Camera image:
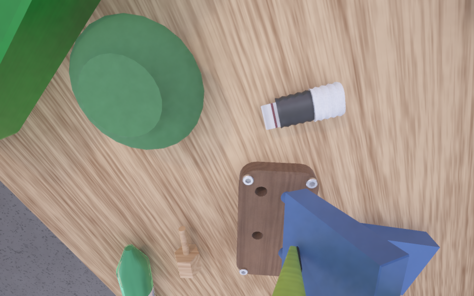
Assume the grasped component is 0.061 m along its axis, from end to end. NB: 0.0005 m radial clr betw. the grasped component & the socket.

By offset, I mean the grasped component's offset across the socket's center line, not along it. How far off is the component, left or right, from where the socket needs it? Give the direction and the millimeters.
14.0 mm right
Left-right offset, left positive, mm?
-14.0 mm
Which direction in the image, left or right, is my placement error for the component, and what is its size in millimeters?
Right, 14.0 mm
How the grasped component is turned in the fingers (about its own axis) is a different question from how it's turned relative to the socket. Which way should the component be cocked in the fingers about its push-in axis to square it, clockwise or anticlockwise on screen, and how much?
clockwise, 4°
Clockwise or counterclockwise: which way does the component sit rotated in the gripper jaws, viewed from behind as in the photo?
Counterclockwise
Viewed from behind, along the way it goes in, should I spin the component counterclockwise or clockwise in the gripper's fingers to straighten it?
clockwise
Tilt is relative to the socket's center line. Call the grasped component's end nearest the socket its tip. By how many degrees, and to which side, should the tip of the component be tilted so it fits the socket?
25° to the right
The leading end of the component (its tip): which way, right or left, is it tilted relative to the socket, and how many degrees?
Left, 25°
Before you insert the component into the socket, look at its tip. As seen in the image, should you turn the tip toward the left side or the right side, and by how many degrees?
The right side, 25 degrees
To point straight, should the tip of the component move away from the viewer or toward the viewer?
toward
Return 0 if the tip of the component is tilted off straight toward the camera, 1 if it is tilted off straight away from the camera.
1
